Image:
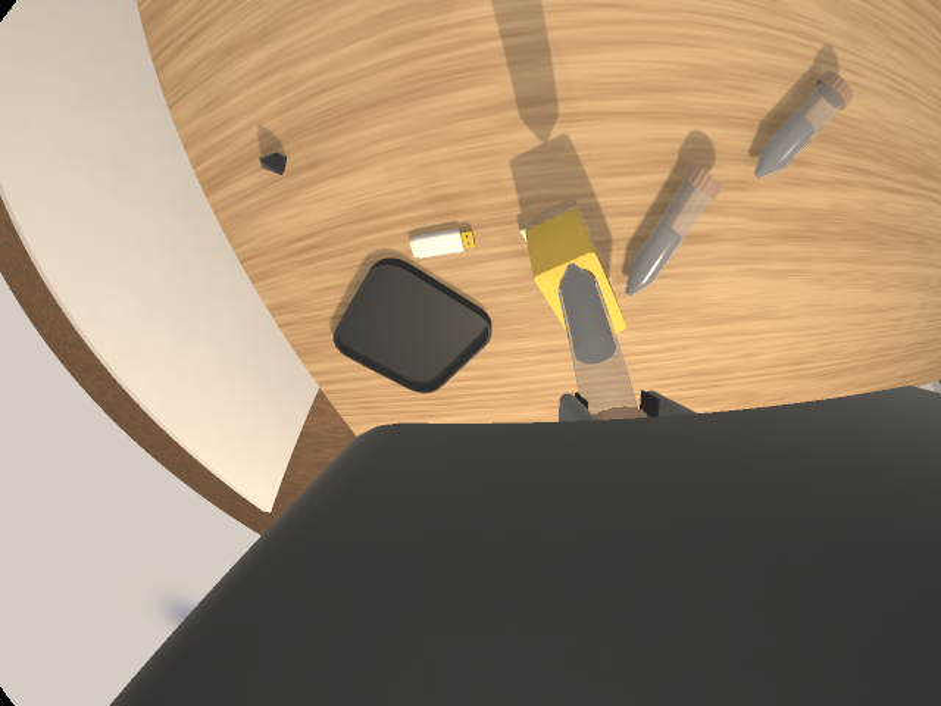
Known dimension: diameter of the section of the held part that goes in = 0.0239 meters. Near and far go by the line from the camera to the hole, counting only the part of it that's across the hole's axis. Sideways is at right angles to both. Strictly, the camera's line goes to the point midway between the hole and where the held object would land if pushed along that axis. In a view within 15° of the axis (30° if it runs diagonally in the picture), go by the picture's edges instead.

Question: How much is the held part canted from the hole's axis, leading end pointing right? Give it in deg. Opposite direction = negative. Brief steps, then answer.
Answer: Leading end at (571, 266)
50 mm back along its center line: (588, 325)
If it were straight, that would be at (588, 325)
The difference has a component of 0.0 px right
At about 1.94 px/mm, that's 0.0 / 1.94 = 0.0 mm
Its rear end leans asin(0.0 / 50) = 0° that way
So: 0
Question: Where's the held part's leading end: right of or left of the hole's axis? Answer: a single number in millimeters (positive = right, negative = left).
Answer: -0.6
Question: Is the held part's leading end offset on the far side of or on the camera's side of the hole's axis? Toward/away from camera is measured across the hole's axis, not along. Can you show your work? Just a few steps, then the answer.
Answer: Leading end at (571, 266), hole at (577, 283)
Gap along the axis ≈ 5.0 mm
Pushed straight in, it lands at (570, 262)
Its miss has a component of 22.6 px towards the camera
Scale that way ≈ 1.22 px/mm
Offset = 22.6 / 1.22 = 18.5 mm
So: camera's side
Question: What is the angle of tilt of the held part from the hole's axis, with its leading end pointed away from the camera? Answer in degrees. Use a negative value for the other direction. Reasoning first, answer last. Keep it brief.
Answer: If it were straight, the held part would be seen about 38° from end-on
It's seen about 38° from end-on
Its rear end leans 38 - 38 = 0°
So: 0
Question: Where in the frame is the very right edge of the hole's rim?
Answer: (595, 278)
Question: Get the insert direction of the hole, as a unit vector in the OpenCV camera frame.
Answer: [0.00, -0.77, 0.64]
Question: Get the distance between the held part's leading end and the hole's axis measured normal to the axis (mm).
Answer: 18.5 mm
